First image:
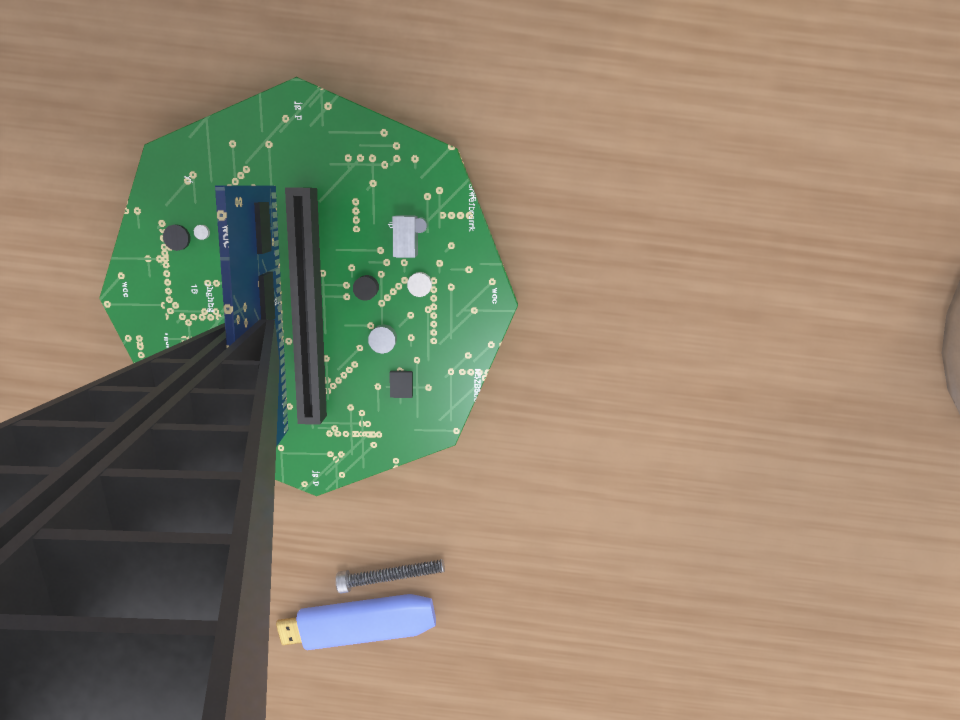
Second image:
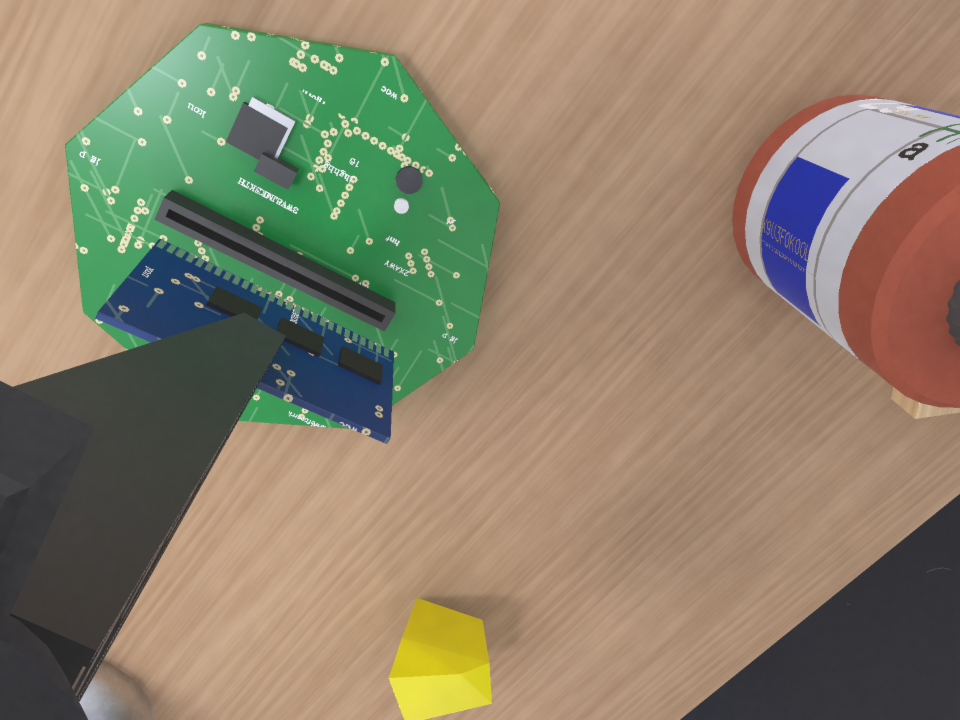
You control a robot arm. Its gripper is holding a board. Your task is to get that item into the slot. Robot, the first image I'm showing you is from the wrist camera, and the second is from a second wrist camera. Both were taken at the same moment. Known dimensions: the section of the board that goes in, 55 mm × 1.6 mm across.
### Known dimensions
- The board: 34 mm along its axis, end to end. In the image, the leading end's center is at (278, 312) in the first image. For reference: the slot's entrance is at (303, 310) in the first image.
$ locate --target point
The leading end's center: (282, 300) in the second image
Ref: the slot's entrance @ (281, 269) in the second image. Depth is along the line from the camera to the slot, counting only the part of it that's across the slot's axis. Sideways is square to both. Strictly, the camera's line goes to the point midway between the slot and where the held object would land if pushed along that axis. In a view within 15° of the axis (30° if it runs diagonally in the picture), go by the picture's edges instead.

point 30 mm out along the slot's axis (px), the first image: (263, 336)
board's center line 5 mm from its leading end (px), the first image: (273, 317)
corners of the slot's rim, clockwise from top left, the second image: (169, 209), (384, 315), (380, 322), (166, 217)
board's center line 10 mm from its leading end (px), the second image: (275, 322)
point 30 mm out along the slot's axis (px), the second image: (261, 321)
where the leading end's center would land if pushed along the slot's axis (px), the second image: (292, 272)
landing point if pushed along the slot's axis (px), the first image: (300, 300)

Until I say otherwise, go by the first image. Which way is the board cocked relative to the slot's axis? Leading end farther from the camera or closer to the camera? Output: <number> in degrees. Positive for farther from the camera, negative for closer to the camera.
3

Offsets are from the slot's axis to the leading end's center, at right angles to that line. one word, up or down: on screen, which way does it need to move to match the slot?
down

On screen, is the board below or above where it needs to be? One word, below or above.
above
